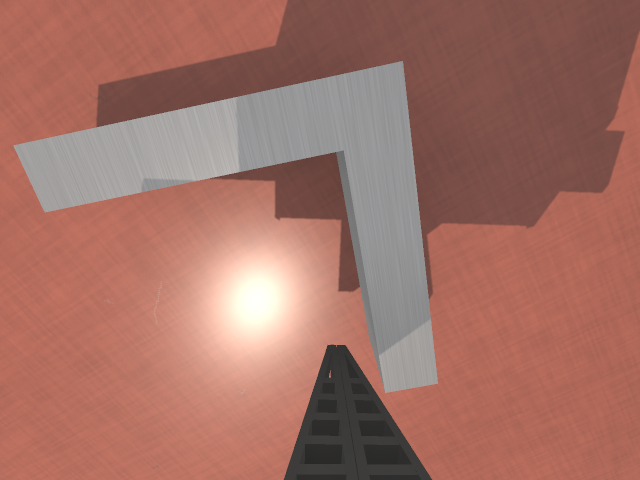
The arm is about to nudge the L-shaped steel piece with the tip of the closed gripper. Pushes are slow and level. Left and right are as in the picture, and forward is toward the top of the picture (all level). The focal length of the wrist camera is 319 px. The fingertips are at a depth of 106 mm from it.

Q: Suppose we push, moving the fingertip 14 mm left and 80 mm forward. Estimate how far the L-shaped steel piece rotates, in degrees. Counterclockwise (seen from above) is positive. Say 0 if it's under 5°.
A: 0

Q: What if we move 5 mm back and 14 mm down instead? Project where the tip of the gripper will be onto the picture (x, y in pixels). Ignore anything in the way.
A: [333, 339]

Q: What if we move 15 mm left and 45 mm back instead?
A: [293, 454]

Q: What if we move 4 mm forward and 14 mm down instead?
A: [333, 319]

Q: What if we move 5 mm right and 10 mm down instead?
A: [348, 333]

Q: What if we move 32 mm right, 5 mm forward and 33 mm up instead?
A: [483, 422]

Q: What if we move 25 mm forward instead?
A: [337, 283]
